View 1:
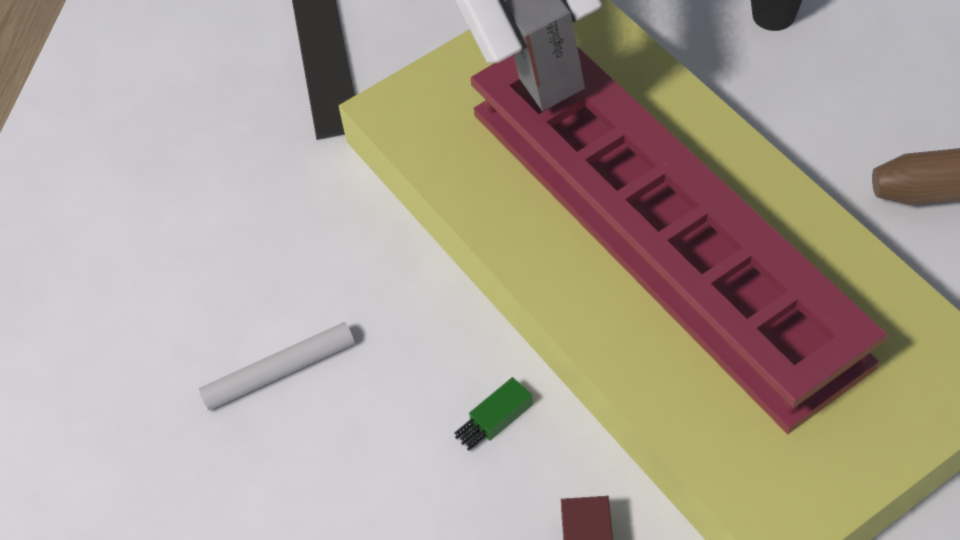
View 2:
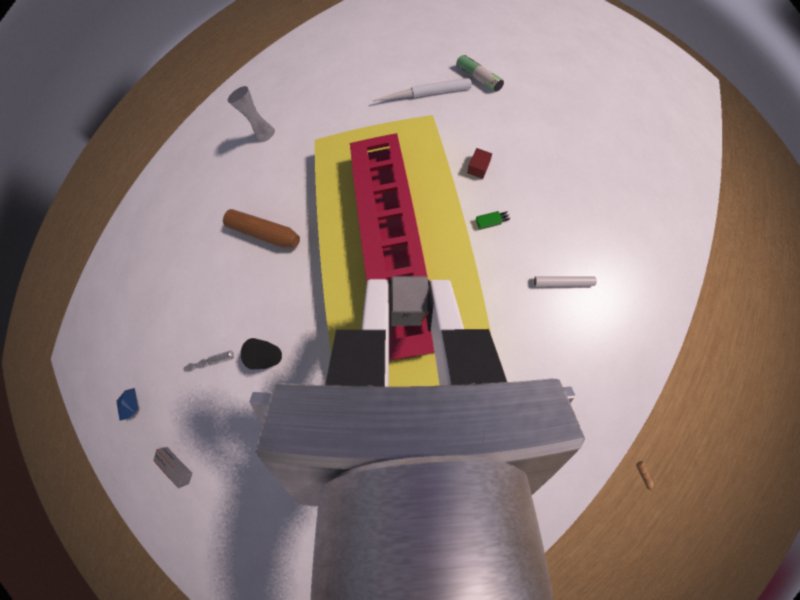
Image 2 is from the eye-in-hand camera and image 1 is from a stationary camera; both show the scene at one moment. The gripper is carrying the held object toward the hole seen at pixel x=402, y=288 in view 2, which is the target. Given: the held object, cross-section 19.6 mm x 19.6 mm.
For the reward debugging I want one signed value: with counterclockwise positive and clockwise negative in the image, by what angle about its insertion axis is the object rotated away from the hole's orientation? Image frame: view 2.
-9.0°
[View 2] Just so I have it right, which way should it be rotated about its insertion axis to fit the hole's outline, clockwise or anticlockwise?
Anticlockwise
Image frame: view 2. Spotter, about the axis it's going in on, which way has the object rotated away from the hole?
Clockwise
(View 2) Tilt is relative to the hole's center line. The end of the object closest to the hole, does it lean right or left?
It leans left.
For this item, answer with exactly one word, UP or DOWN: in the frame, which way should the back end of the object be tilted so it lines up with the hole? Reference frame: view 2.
DOWN
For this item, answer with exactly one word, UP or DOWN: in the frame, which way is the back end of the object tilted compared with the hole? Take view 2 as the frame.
UP
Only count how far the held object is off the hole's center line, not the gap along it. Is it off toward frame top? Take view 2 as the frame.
No
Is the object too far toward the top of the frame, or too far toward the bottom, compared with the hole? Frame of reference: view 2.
Too far toward the bottom
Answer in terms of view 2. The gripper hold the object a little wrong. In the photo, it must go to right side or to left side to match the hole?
Left side
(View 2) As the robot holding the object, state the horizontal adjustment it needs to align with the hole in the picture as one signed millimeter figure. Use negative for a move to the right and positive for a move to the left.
+3.1 mm
